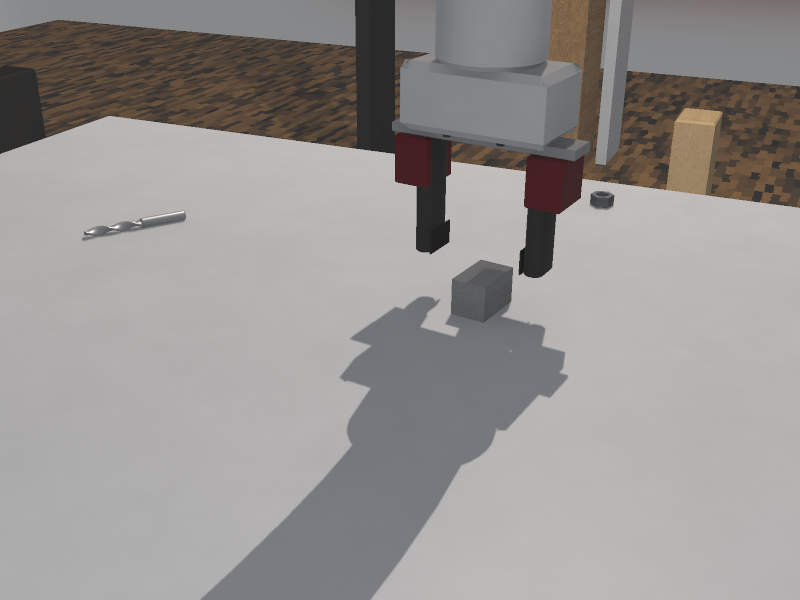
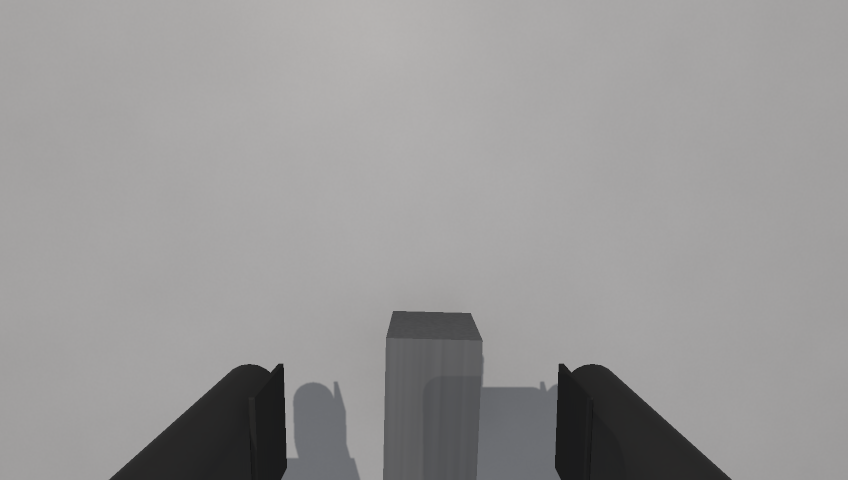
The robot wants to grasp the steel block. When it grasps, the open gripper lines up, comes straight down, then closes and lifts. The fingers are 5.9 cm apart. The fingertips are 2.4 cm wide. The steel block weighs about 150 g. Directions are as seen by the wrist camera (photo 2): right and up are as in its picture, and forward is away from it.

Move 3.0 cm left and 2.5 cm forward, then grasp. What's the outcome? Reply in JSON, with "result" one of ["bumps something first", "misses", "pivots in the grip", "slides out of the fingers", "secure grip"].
{"result": "bumps something first"}
